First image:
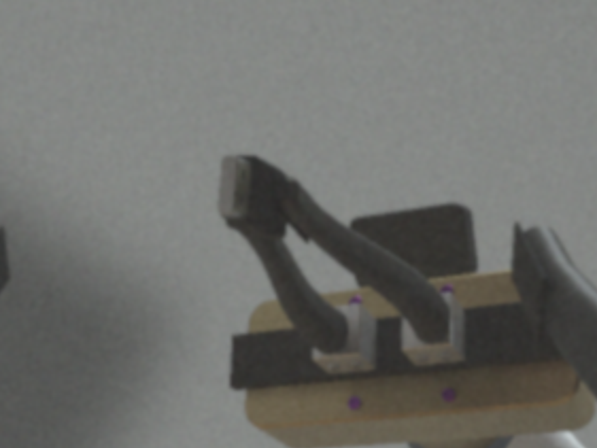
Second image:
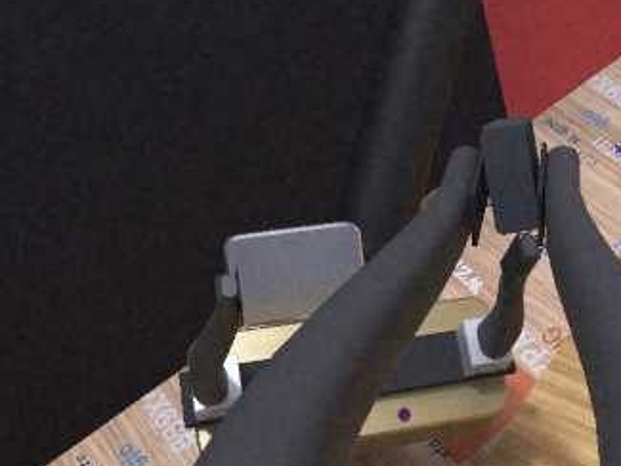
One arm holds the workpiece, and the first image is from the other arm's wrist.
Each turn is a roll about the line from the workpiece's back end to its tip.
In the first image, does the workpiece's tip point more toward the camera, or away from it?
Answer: toward
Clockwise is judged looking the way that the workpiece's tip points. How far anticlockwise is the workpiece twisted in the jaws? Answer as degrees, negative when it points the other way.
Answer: +9
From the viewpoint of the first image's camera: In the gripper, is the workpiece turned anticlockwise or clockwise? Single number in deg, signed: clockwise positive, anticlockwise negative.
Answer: +9
